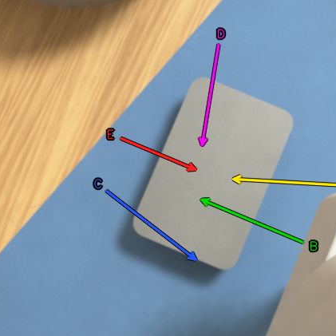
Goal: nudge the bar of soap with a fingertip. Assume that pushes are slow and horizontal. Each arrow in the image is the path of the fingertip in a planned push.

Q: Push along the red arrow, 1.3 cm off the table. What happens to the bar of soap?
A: It slides along with almost no turn.
